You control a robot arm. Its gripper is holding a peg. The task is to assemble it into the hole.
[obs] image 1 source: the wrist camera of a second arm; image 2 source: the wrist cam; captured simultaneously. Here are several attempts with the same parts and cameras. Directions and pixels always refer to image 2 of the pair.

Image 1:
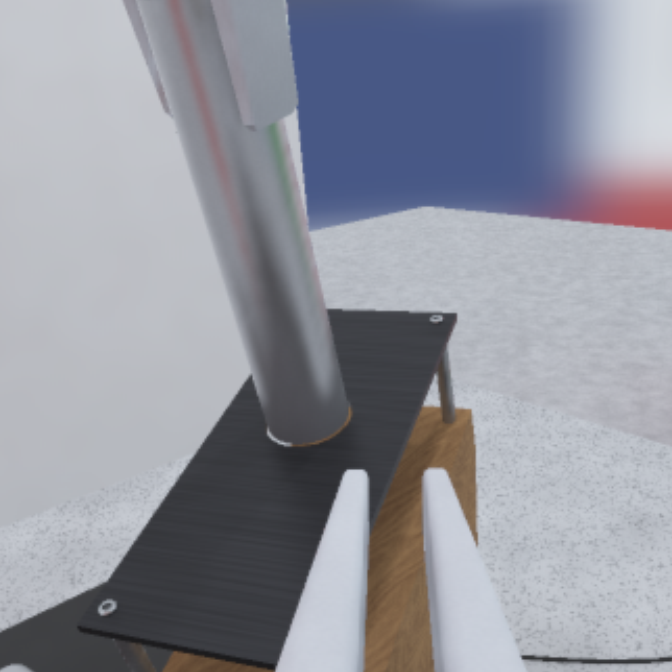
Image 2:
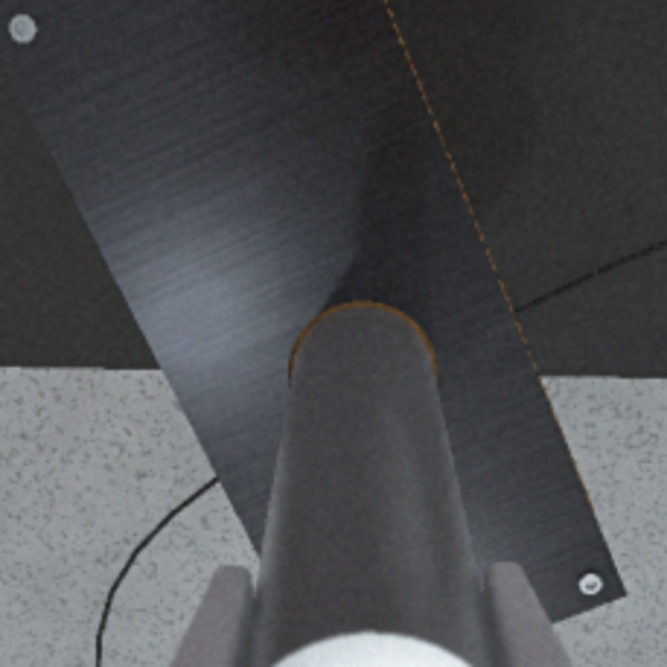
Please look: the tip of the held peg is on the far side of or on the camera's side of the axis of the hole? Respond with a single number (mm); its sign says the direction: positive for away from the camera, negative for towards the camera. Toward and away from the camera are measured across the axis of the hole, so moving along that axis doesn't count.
0.0
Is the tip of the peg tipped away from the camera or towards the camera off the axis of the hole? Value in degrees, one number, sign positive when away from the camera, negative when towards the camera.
0
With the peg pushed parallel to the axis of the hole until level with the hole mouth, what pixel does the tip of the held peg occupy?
(362, 374)
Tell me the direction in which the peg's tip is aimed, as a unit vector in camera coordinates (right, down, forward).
[0.01, -0.34, 0.94]

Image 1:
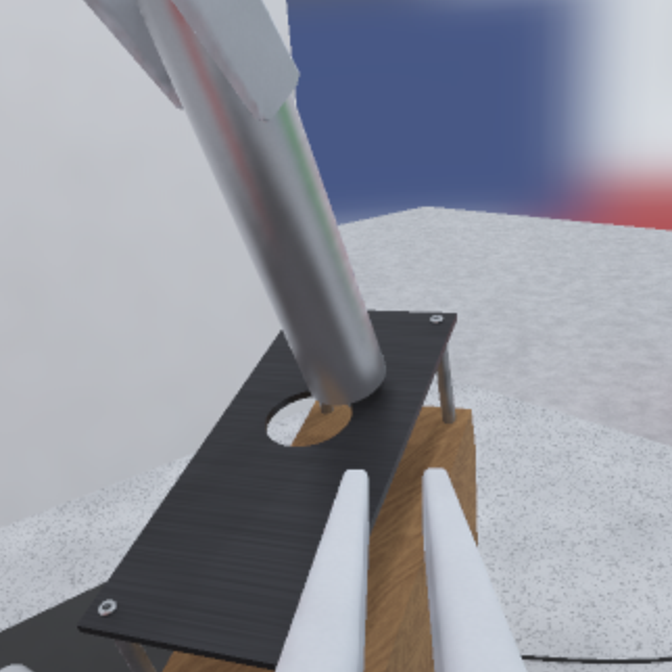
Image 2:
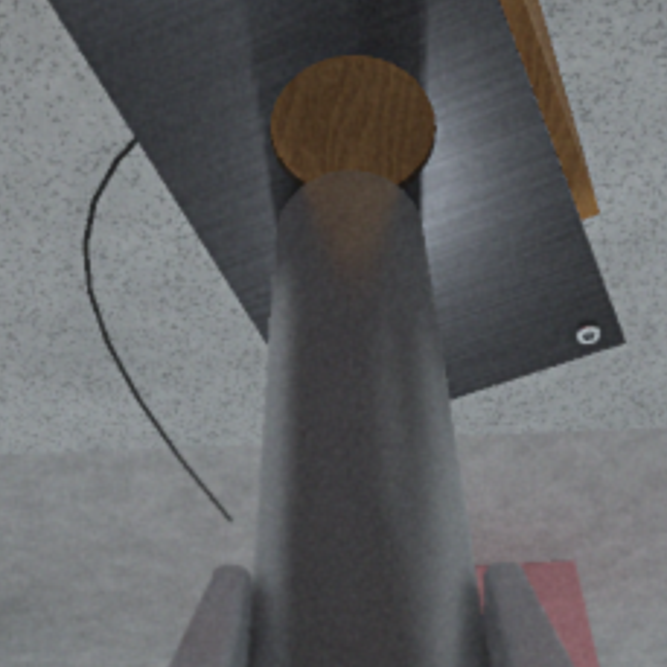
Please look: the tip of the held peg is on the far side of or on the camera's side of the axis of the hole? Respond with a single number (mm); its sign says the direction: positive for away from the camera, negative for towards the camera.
17.4
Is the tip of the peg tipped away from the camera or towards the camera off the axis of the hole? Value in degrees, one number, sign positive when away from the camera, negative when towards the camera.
9
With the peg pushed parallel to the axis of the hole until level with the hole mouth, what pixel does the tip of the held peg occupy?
(349, 227)
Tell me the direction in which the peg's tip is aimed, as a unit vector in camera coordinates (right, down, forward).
[-0.01, -0.59, 0.81]

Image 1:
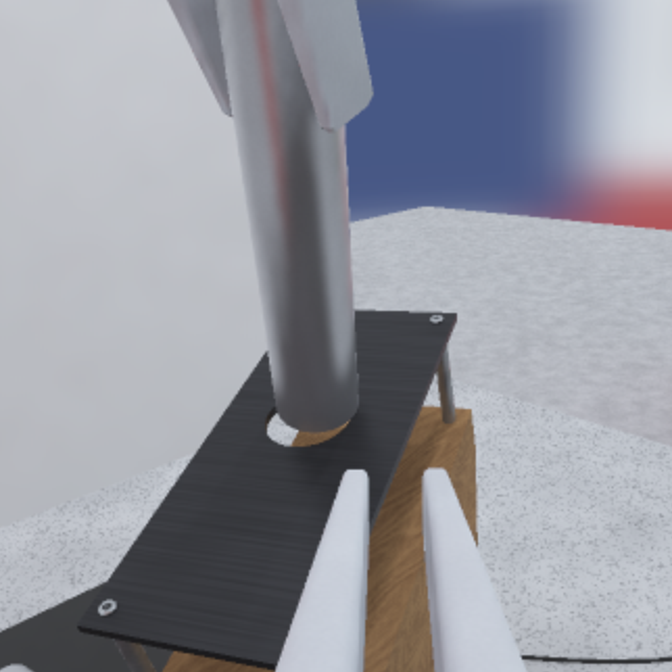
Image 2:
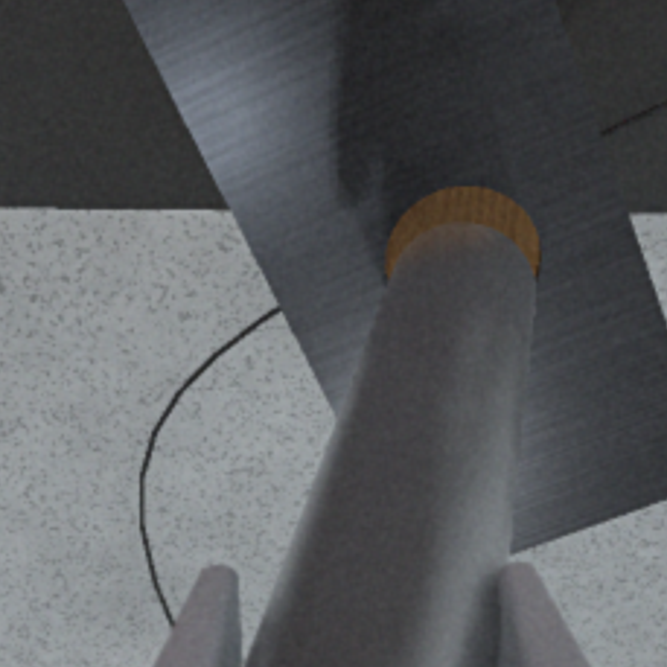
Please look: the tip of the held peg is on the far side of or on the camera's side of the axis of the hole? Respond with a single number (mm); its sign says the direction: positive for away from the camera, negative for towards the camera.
4.3
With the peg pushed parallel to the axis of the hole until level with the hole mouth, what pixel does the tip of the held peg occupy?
(461, 287)
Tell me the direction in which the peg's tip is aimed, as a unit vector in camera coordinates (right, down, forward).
[0.18, -0.49, 0.85]

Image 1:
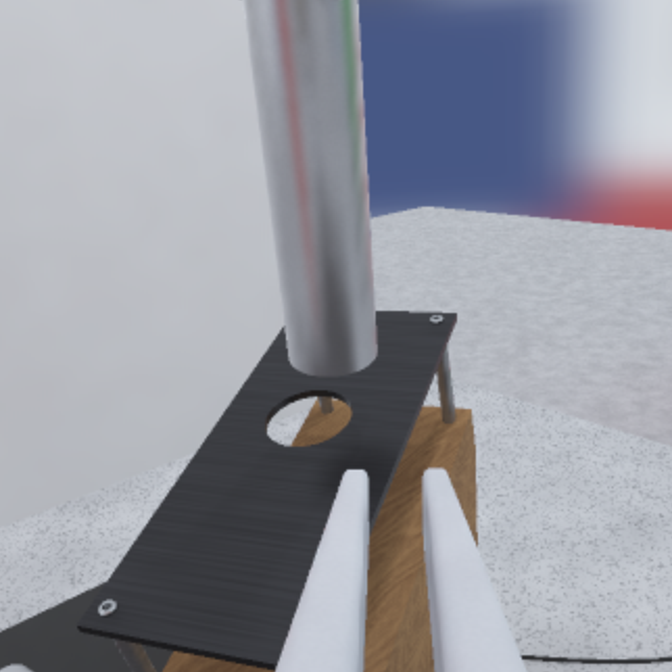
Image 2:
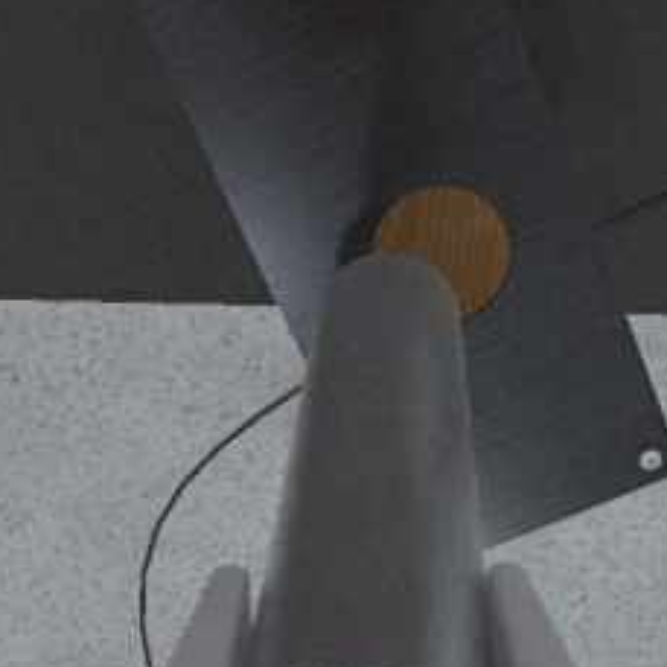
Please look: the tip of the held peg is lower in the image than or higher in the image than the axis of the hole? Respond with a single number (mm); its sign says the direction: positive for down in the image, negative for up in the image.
6.2
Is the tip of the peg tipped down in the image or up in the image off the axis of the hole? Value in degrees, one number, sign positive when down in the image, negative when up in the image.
-6
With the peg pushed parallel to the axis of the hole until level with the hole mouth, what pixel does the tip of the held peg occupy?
(385, 290)
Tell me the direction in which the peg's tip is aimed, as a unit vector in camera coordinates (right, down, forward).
[0.06, -0.44, 0.89]
